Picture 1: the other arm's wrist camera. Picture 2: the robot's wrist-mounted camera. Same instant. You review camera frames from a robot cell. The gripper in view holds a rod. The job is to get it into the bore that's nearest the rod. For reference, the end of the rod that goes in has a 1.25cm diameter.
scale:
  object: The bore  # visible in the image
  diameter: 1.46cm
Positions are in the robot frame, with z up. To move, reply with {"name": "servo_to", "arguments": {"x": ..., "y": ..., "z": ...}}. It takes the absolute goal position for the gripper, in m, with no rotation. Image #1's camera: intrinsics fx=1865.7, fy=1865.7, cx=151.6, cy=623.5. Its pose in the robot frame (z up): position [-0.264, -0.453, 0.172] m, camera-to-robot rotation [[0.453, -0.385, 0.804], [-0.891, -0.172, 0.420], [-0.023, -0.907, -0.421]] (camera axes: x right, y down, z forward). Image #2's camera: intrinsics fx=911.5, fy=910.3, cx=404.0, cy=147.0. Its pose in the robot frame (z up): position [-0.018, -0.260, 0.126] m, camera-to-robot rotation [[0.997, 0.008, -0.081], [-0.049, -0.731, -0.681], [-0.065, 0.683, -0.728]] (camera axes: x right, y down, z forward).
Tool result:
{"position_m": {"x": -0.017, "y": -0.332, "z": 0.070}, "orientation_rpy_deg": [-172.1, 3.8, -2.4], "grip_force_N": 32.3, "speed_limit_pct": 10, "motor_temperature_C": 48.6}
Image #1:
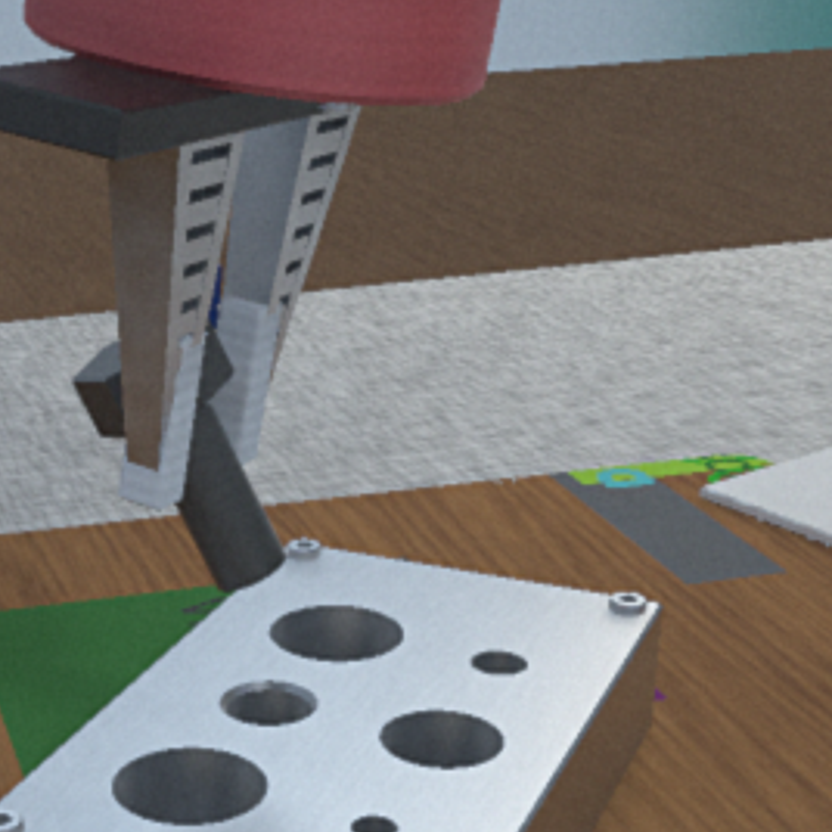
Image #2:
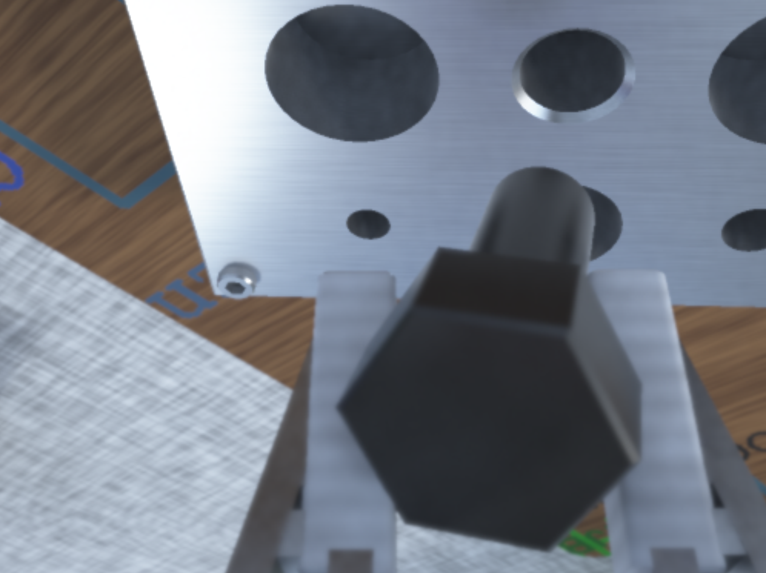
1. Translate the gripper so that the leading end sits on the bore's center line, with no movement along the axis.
{"name": "servo_to", "arguments": {"x": -0.011, "y": -0.333, "z": 0.070}}
